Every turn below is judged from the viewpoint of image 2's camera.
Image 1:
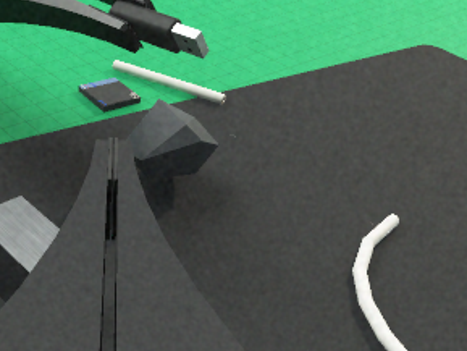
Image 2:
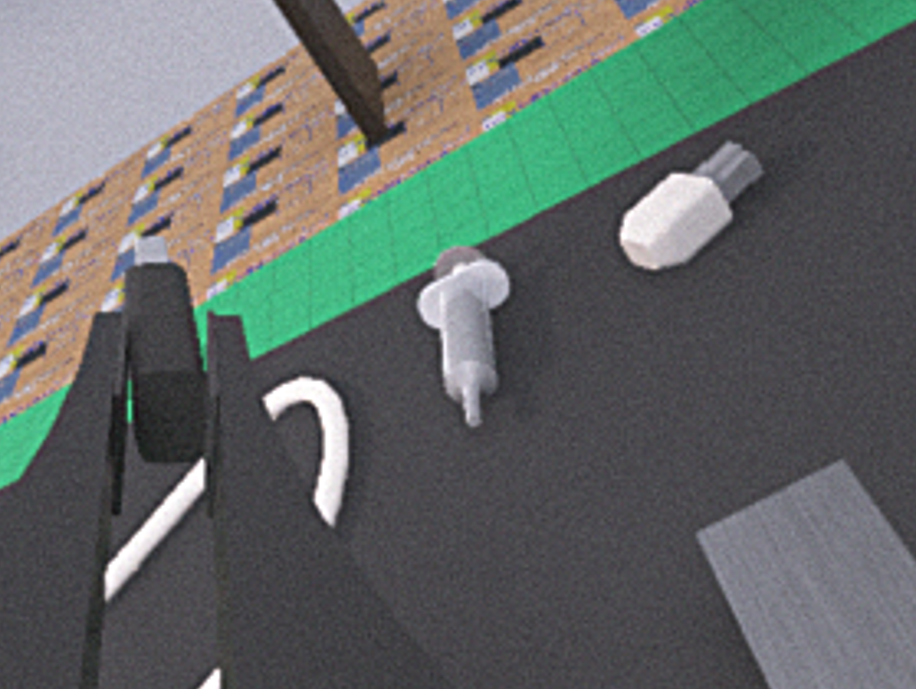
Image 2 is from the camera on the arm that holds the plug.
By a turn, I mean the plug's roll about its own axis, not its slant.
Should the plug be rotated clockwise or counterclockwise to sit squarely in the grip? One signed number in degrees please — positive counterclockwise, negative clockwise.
-3
